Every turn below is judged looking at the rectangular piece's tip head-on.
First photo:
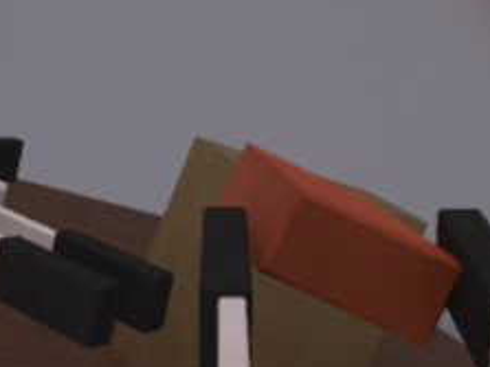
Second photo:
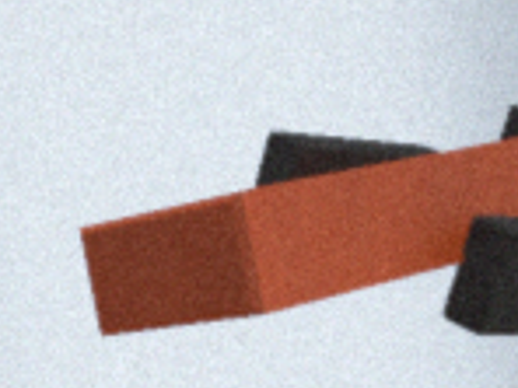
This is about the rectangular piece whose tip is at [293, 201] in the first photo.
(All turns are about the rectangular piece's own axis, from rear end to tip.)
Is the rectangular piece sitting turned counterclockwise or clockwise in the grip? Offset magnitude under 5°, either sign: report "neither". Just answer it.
Counterclockwise
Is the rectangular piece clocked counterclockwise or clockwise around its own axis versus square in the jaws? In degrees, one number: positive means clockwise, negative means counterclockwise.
-26
